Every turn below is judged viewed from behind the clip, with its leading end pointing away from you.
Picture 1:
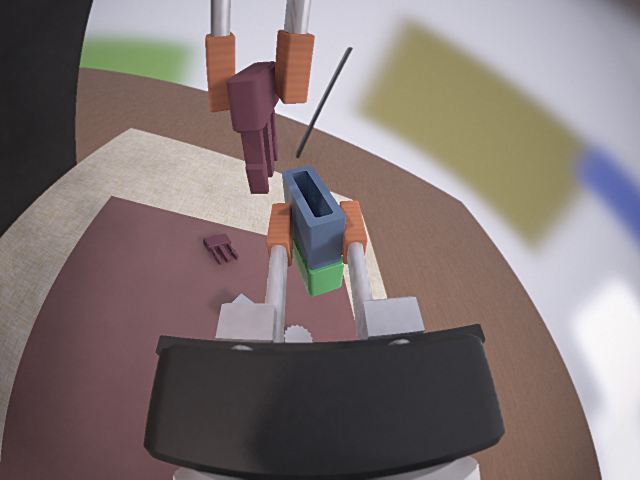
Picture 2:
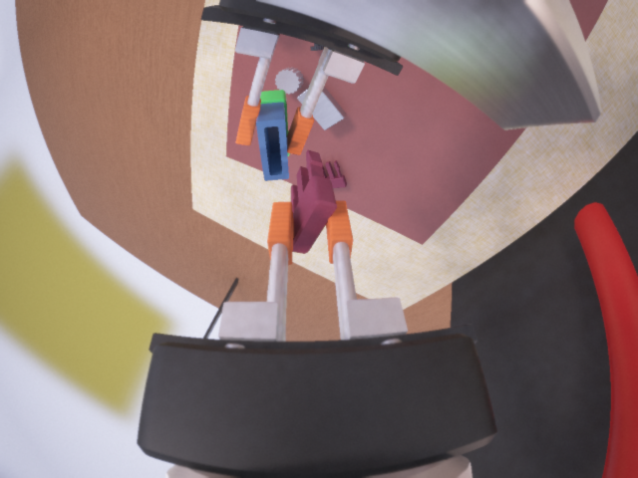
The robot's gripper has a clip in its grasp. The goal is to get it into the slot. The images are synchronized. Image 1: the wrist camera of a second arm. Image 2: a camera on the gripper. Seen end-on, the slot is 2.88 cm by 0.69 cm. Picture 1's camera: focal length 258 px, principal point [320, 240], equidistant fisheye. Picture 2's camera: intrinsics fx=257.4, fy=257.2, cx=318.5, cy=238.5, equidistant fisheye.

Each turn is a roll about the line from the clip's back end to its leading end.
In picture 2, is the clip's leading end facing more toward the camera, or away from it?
away
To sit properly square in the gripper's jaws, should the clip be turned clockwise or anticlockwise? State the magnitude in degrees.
22.4° anticlockwise
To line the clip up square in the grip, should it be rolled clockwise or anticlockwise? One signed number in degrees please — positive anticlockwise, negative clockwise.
22.4
